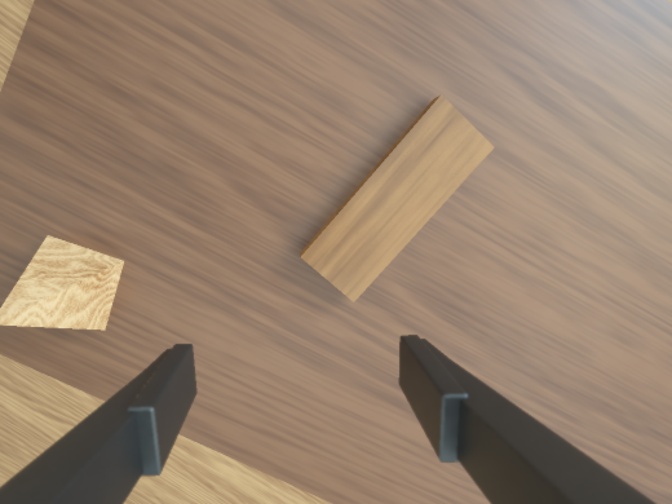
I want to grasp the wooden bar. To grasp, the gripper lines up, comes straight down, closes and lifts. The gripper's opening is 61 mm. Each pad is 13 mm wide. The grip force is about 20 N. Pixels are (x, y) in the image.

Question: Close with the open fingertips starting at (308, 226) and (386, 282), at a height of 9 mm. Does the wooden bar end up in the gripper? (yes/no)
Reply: yes
